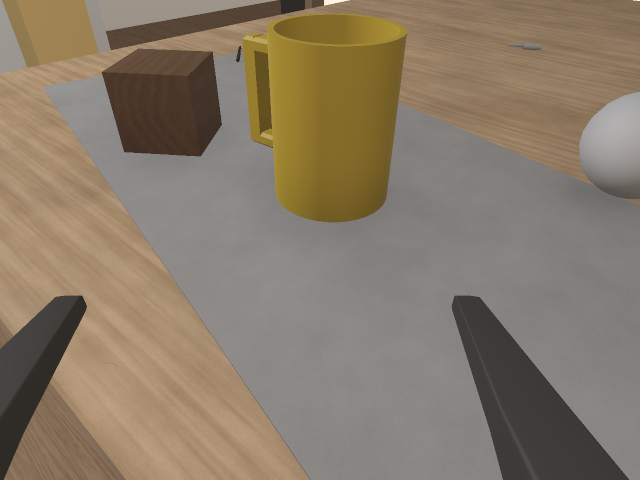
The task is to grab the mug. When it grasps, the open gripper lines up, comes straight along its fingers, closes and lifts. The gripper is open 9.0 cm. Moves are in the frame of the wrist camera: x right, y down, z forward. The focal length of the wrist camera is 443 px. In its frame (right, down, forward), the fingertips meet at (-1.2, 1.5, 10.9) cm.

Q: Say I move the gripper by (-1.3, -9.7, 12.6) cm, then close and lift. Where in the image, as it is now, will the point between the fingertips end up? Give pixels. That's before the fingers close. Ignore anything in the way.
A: (272, 84)

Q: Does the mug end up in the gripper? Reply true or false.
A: false

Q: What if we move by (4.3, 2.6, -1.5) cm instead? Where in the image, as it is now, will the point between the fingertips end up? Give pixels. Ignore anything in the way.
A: (465, 433)

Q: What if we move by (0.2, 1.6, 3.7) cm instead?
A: (289, 334)

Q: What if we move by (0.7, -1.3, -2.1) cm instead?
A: (293, 250)

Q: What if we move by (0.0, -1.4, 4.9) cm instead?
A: (285, 243)
